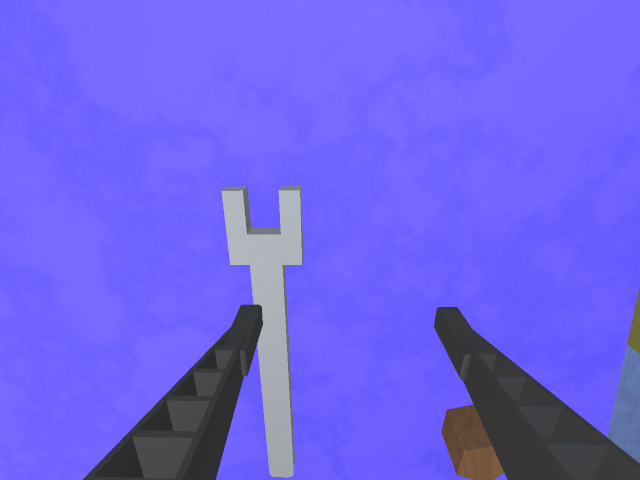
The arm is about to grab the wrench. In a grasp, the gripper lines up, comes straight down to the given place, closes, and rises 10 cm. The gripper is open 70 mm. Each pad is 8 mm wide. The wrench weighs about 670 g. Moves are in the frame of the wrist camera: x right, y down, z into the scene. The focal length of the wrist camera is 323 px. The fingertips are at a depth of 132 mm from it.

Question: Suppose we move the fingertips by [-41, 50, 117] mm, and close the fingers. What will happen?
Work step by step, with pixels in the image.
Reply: Open fingertips: [236, 344] and [326, 346]
Their height above the table: 6 mm
Way in: clear.
The fingers overlap it by 7 mm from their tips.
Width at the pads: 21 mm
Once gripped, the pads press on it head-on.
Weight: about 670 g
Center of mass: [273, 342], 3 mm horizontally from the middle of where it's gripped
The pads can hold that.
Answer: It's held firmly, and lifts cleanly.

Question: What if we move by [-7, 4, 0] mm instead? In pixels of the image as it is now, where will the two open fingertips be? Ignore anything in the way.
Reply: [244, 323] and [416, 326]

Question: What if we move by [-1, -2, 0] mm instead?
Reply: [260, 310] and [433, 312]

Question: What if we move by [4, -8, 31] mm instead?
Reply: [282, 285] and [421, 287]

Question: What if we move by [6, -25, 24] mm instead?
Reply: [284, 251] and [430, 253]
